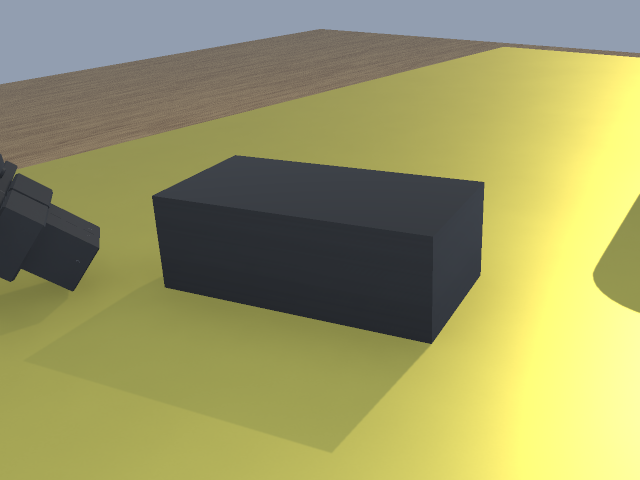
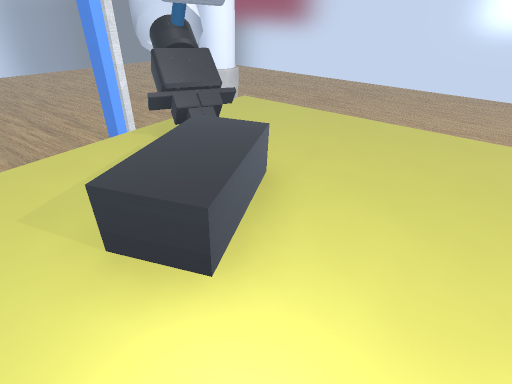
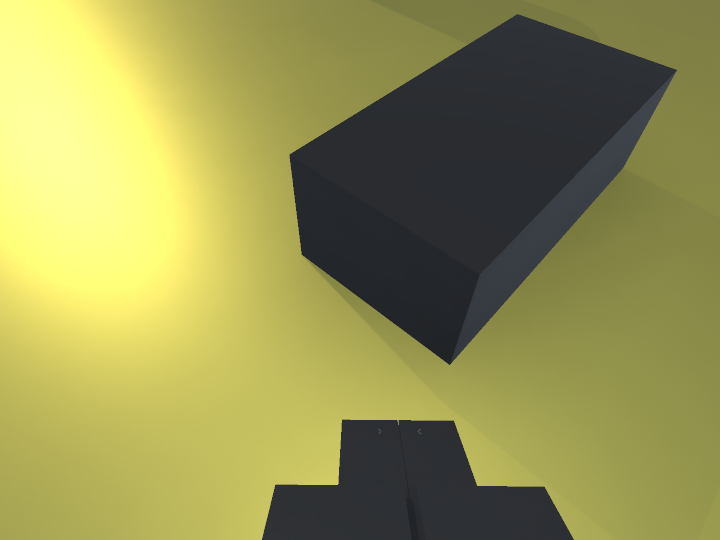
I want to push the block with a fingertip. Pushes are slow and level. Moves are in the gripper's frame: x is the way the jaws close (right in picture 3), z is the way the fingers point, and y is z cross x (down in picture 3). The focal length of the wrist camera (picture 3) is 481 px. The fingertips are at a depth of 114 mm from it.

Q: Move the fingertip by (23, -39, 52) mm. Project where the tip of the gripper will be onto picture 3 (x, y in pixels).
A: (459, 255)

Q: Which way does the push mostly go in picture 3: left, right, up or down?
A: up

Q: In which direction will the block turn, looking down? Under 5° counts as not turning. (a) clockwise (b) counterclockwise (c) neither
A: c

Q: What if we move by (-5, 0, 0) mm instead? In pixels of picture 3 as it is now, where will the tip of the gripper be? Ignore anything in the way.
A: (376, 463)

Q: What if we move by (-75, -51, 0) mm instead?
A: (44, 247)

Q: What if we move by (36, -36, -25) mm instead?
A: (628, 372)

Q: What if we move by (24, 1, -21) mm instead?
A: (528, 538)

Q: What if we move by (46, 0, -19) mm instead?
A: (631, 523)
